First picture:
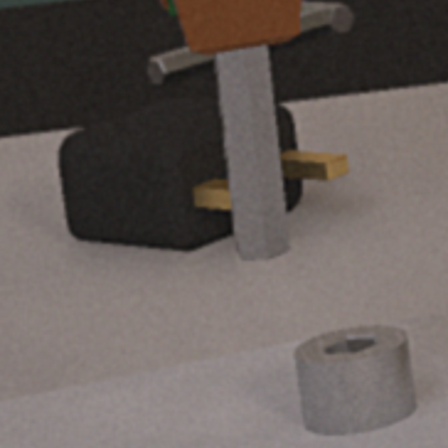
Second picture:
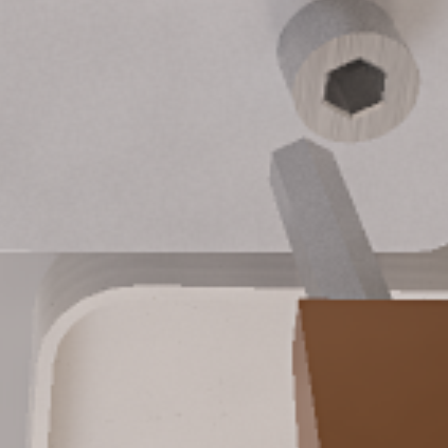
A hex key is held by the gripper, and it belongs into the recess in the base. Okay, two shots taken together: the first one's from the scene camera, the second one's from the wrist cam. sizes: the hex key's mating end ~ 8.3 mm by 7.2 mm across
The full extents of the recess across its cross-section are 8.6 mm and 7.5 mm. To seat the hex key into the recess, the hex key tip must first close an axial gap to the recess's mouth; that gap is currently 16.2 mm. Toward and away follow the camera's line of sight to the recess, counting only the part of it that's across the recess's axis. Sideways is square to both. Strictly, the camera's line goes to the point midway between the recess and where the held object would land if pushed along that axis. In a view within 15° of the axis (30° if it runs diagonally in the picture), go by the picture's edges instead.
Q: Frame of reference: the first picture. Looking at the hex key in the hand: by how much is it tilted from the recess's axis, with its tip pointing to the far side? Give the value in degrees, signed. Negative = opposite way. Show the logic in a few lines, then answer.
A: Tip at (263, 253)
20 mm back along its center line: (248, 120)
If it were straight, that would be at (245, 119)
The difference has a component of 1.3 px to the near side
At about 1.5 px/mm, that's 1.3 / 1.5 = 0.9 mm
Its back end leans asin(0.9 / 20) = 3° that way, so its tip points to the far side
Final answer: 3
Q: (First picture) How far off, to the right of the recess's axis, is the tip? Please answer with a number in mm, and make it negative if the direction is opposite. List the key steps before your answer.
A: Tip at (263, 253), recess at (350, 343)
Gap along the axis ≈ 16.2 mm
Pushed straight in, it lands at (278, 360)
Its miss has a component of 73.8 px left
Scale that way ≈ 7.01 px/mm
Offset = 73.8 / 7.01 = 10.5 mm
Final answer: -10.5
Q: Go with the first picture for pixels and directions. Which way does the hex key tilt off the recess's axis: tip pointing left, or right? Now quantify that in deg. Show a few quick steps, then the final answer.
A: Tip at (263, 253)
20 mm back along its center line: (248, 120)
If it were straight, that would be at (245, 119)
The difference has a component of 3.3 px right
At about 7.14 px/mm, that's 3.3 / 7.14 = 0.5 mm
Its back end leans asin(0.5 / 20) = 1° that way, so its tip points left
Final answer: Left, 1°
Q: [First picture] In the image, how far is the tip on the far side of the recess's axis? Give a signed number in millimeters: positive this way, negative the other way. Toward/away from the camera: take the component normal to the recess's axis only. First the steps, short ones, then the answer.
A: The first picture: tip at (263, 253), recess at (350, 343)
The second picture: tip at (299, 163), recess at (356, 88)
Let g be the gap along the axis, d the offset away from the first picture's camera, and s the offset to the right in the first picture
s ≈ -10.5 mm
In the first picture it looks 14.9 mm out along the axis: 0.96 g + 0.29 d = 14.9
In the second picture it looks 5.4 mm out along the axis: 0.55 g - 0.69 d + 0.47 s = 5.4
Solving: g = 16.2 mm, d = -2.1 mm
Final answer: -2.1
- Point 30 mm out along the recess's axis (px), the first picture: (323, 146)
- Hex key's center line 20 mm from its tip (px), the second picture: (340, 274)
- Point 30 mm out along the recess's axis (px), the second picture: (422, 226)
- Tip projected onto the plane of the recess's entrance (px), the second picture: (274, 94)
